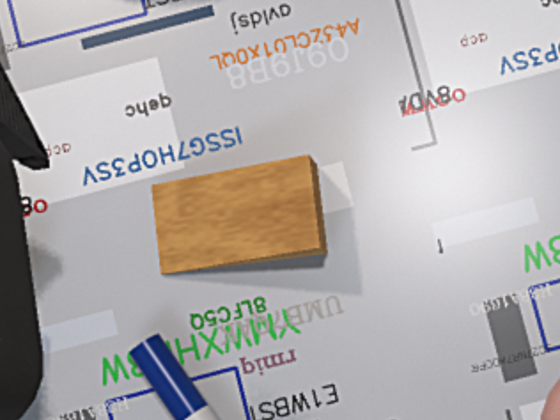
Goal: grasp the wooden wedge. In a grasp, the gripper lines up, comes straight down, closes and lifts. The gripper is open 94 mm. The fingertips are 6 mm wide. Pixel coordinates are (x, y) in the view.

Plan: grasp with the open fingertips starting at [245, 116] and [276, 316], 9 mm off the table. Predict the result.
It's held firmly, and lifts cleanly.
